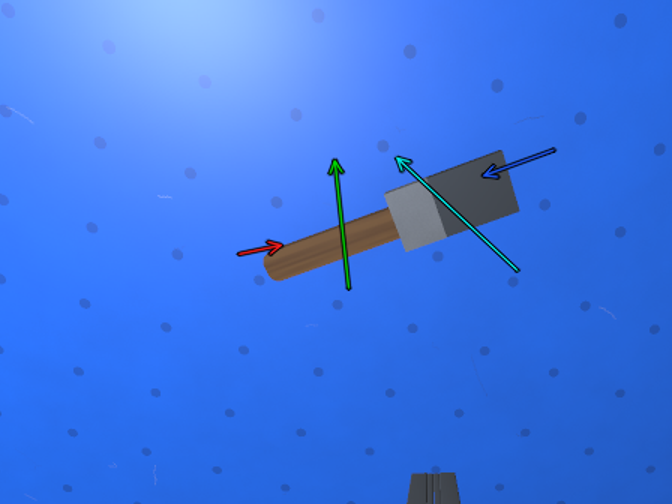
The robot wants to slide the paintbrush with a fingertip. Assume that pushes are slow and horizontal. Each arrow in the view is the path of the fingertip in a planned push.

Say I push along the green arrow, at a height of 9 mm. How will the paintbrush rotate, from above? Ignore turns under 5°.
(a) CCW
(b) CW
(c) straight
b
